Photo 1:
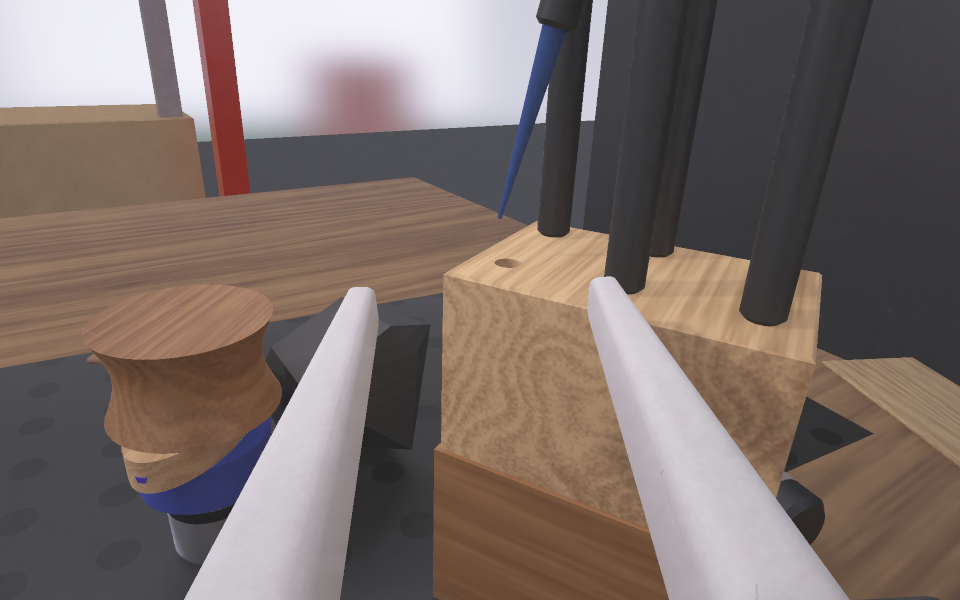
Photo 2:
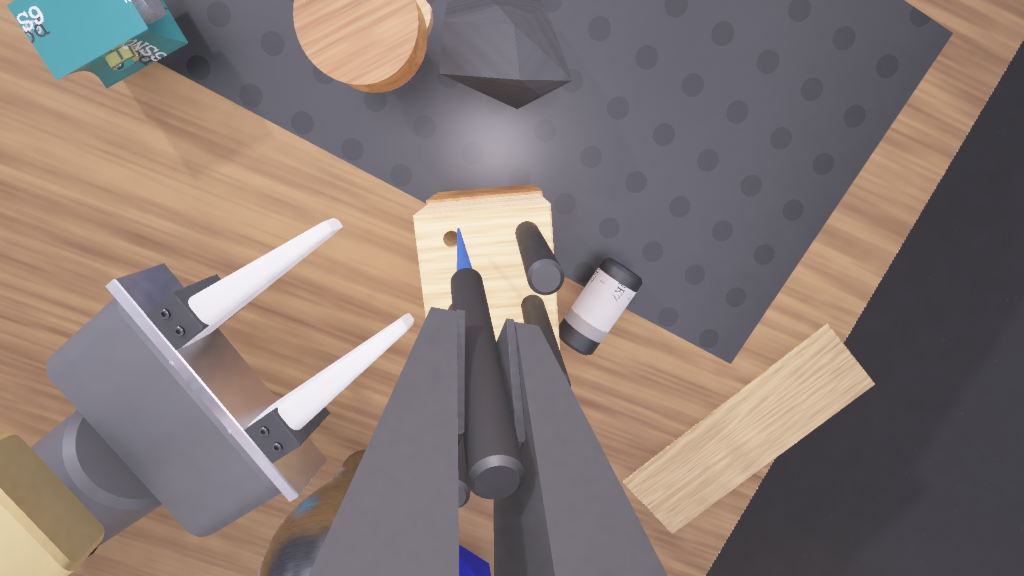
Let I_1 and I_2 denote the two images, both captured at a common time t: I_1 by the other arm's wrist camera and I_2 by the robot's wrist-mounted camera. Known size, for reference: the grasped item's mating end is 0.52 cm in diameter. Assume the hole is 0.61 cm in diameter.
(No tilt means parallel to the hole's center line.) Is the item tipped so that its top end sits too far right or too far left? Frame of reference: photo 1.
right

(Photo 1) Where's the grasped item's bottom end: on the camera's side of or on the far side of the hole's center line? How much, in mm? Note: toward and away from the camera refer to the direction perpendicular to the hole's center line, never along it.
Far side, 5.1 mm

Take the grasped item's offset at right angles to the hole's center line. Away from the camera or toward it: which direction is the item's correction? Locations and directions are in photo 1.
Toward the camera.

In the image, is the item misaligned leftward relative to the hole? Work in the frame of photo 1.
Yes

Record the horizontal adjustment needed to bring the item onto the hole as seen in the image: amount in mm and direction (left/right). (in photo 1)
2.5 mm right
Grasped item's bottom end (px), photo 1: [499, 218]
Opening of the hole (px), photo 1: [507, 263]
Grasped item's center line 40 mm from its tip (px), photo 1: [552, 35]
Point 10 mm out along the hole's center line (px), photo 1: [510, 220]
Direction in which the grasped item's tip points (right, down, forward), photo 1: [-0.26, 0.88, 0.40]
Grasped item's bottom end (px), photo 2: [458, 229]
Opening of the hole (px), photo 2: [451, 239]
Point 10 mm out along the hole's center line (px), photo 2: [449, 243]
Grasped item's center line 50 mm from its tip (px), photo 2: [468, 295]
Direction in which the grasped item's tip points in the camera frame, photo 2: [-0.13, -0.41, 0.90]
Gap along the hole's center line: 9.0 mm
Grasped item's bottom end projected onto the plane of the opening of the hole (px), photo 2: [460, 225]
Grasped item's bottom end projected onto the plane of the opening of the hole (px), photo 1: [497, 255]
